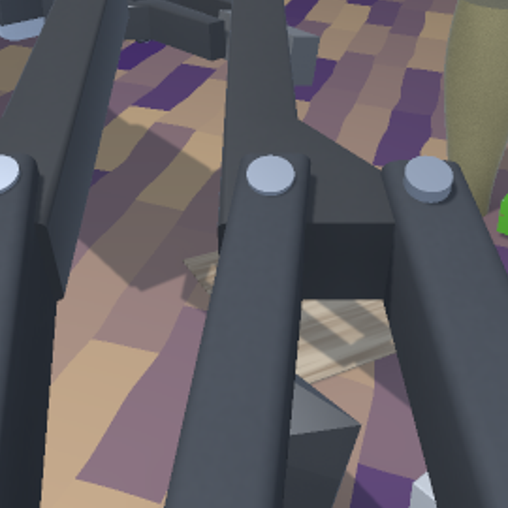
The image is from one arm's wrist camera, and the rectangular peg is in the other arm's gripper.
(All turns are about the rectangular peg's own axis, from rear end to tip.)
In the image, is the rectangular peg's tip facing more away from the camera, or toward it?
Toward
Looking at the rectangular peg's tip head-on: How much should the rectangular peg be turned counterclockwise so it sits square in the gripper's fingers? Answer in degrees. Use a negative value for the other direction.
13.9
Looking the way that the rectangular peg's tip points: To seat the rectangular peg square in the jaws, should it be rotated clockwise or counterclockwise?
Clockwise
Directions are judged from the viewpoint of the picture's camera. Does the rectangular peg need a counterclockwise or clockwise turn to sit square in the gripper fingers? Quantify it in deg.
13.9° counterclockwise
